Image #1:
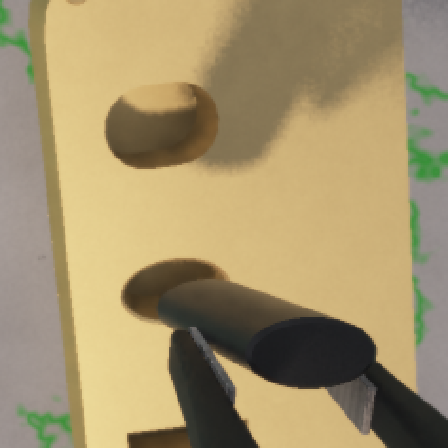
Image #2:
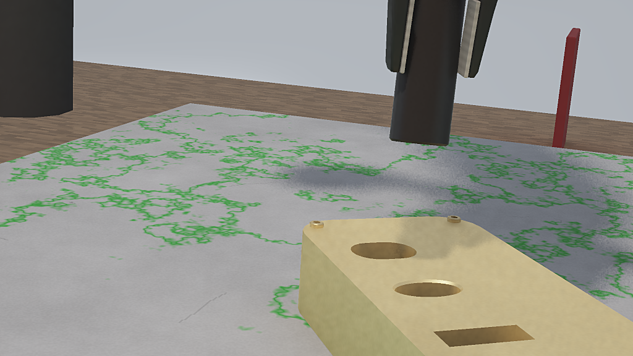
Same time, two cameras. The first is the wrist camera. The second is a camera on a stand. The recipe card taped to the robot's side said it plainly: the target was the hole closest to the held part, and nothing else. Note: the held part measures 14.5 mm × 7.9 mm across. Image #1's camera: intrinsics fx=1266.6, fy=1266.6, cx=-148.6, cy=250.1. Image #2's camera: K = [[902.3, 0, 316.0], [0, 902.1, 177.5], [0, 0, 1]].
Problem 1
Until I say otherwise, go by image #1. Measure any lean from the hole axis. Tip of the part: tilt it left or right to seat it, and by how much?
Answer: Right by 4°

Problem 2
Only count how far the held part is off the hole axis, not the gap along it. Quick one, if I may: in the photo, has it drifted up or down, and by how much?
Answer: Up, 7 mm

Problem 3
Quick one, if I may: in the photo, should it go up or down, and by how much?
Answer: Down, 7 mm

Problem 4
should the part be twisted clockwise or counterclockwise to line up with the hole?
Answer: counterclockwise

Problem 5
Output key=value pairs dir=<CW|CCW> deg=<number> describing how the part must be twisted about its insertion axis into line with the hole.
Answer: dir=CCW deg=8

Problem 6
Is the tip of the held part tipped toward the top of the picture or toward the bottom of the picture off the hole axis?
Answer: down

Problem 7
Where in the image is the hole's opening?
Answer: x=175, y=291

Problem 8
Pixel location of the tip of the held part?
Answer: x=208, y=307

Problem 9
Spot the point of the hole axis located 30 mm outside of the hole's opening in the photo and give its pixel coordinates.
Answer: x=222, y=351

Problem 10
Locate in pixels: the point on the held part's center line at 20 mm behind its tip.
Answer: x=262, y=331

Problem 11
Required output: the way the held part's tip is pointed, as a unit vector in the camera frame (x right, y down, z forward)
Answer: [-0.04, -0.10, 0.99]

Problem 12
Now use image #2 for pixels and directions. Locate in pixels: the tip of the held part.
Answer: x=418, y=143

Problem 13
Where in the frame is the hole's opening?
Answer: x=428, y=288

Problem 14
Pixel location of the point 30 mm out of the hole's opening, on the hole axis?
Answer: x=440, y=164

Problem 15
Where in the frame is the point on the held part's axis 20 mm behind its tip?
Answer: x=428, y=58

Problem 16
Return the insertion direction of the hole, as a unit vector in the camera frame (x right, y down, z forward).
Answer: [-0.06, 0.97, 0.24]

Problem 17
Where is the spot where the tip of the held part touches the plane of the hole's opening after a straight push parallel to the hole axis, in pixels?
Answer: x=406, y=277

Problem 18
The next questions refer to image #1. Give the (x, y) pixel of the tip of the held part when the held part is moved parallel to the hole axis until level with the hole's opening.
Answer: x=158, y=247

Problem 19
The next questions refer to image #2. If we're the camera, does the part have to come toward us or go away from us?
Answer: toward us

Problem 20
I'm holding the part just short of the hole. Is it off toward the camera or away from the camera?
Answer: It's off away from the camera.
